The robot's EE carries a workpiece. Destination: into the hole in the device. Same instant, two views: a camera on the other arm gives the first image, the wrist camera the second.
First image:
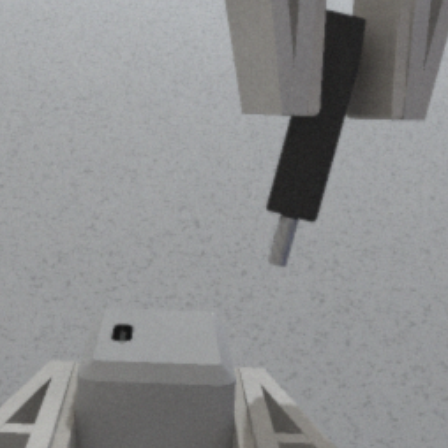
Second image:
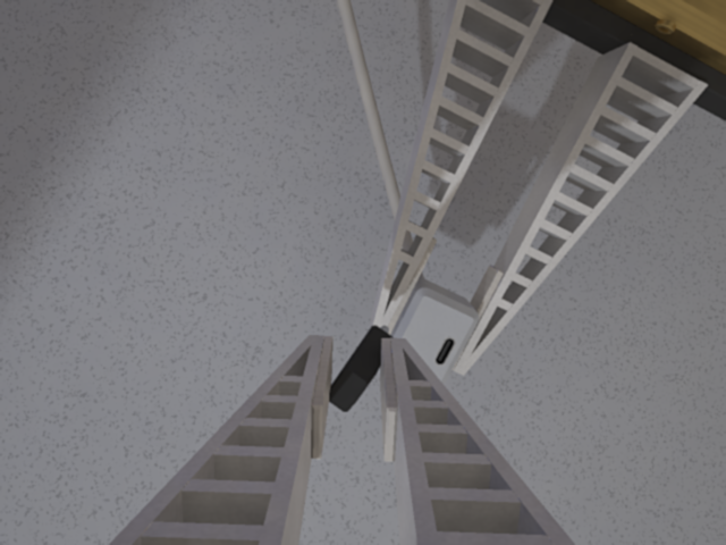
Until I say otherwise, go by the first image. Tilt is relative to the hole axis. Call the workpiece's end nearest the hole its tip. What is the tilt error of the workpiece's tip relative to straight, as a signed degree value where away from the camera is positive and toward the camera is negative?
-7.9°

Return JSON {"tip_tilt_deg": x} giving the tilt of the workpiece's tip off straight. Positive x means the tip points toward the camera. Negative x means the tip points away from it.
{"tip_tilt_deg": 7.9}

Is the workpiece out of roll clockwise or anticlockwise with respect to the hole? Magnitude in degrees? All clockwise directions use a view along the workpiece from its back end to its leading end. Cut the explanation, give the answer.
Clockwise, 6.9 degrees

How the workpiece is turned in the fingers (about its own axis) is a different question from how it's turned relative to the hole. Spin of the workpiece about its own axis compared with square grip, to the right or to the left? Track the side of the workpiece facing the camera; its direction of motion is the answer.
Left

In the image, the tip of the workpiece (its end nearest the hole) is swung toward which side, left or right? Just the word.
left

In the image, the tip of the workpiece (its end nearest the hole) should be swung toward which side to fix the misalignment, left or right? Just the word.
right

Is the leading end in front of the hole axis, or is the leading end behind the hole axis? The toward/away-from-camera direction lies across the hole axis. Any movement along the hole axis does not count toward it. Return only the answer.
Behind

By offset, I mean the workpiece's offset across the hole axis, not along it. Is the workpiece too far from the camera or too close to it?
Too far from the camera, by 2 mm.
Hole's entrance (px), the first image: (122, 332)
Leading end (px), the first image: (276, 264)
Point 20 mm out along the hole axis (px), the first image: (126, 192)
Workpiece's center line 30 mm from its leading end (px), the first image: (333, 55)
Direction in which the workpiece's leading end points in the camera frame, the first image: [-0.25, 0.96, 0.07]
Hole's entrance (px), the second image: (444, 351)
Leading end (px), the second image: (379, 337)
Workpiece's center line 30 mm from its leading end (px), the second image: (351, 382)
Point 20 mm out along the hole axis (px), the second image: (457, 378)
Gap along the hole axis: 10 mm
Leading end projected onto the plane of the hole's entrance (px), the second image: (377, 326)
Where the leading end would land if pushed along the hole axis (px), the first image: (271, 335)

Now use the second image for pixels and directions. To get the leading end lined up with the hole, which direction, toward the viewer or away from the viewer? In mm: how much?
Away, 14 mm
